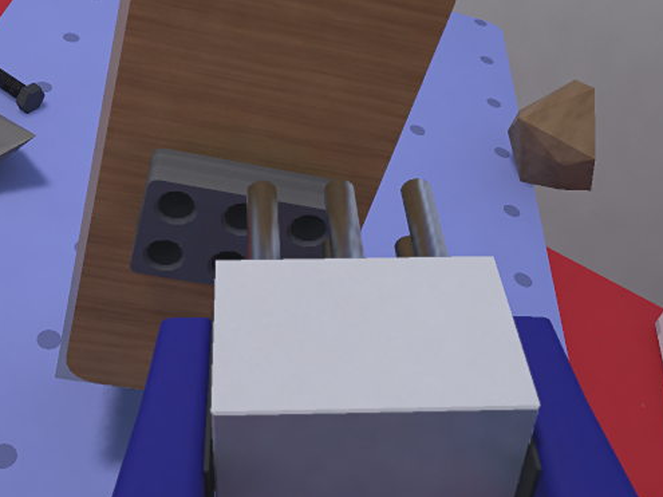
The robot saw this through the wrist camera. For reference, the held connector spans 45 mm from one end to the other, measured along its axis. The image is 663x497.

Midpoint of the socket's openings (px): [235, 243]
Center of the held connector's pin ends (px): [337, 219]
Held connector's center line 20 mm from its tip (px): [349, 315]
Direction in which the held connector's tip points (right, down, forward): [-0.03, -0.57, 0.82]
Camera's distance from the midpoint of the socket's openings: 16.9 cm
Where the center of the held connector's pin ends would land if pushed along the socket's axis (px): [332, 171]
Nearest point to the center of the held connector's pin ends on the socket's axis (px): [234, 292]

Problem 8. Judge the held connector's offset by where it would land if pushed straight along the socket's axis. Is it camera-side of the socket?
Yes.

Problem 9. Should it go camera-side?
No.

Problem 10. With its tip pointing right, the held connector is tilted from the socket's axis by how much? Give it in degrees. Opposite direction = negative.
-1

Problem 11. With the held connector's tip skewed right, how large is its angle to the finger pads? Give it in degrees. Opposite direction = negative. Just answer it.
-1

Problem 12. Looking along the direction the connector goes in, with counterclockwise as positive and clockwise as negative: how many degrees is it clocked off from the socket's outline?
14°

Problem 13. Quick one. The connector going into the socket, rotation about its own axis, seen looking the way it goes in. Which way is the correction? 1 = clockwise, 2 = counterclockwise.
1
